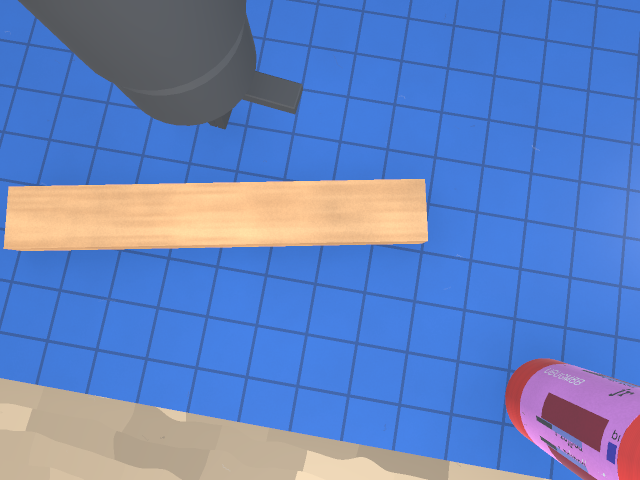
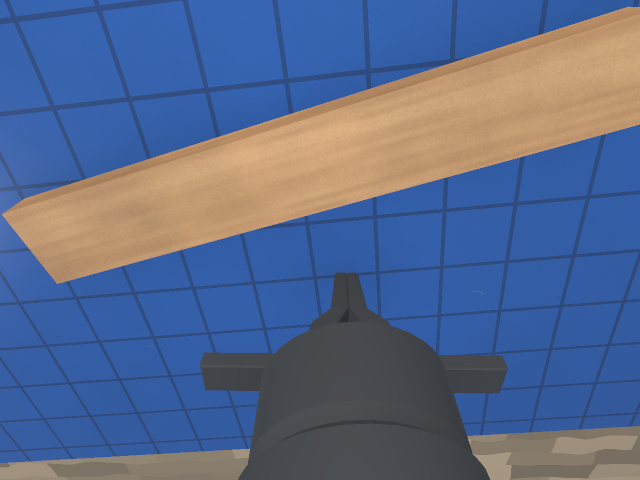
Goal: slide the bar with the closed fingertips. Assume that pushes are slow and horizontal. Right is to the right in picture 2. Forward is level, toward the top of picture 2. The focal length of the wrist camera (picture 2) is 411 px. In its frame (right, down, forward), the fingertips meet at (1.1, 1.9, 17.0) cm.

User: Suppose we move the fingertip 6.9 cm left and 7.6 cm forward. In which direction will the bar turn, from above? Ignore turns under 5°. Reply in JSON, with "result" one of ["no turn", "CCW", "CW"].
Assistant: {"result": "CW"}

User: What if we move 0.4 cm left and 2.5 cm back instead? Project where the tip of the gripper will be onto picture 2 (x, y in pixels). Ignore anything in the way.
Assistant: (335, 329)
